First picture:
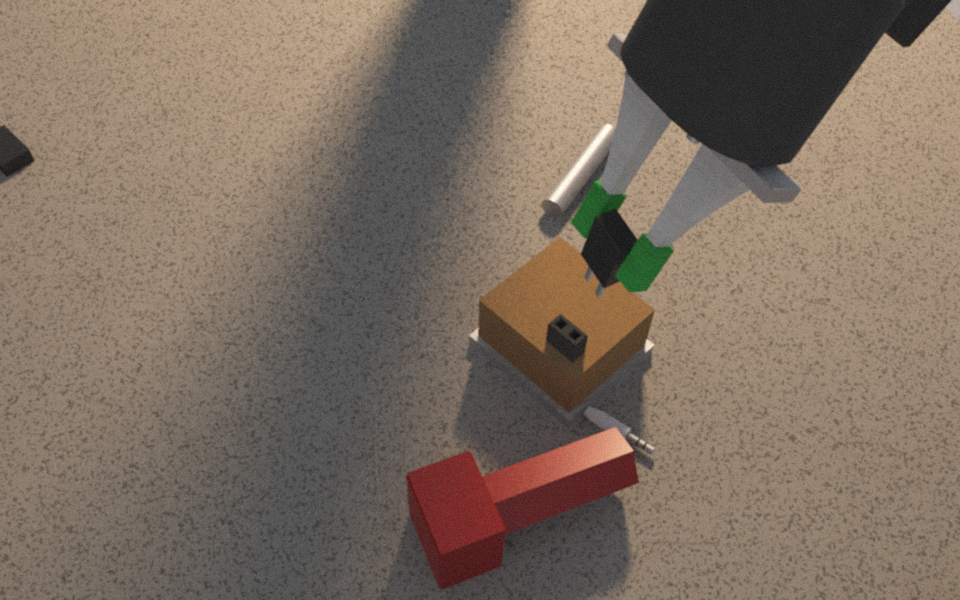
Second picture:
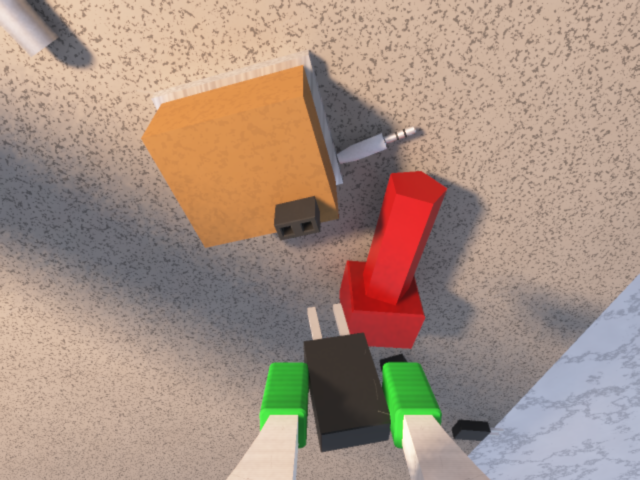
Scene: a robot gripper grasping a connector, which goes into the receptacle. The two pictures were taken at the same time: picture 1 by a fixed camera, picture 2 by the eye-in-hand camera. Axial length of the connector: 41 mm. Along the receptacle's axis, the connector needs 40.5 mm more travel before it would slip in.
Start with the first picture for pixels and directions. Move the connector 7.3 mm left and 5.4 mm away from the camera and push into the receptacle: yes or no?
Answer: No. Swing the connector's back end 7° left and 6° away from the camera, pivoting on its tip. Turn it 15° counterclockwise, as seen from its back end. Then make that move, and guide it straight in.

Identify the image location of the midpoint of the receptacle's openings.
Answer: (567,329)

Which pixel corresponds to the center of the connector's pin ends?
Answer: (593,285)

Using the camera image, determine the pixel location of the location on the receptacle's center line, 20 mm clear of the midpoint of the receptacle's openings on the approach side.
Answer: (572,302)

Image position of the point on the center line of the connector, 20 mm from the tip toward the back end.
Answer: (604,259)

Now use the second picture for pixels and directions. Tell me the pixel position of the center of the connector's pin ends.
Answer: (324,308)

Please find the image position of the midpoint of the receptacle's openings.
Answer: (297,229)

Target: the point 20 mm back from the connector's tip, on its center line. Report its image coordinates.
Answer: (337,362)

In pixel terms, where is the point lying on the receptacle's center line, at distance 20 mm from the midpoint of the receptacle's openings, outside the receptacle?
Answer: (296,266)

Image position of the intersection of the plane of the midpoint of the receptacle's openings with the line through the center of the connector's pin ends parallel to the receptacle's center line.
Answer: (320,224)

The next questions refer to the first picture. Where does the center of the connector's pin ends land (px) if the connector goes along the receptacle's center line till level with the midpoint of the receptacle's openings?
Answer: (583,342)
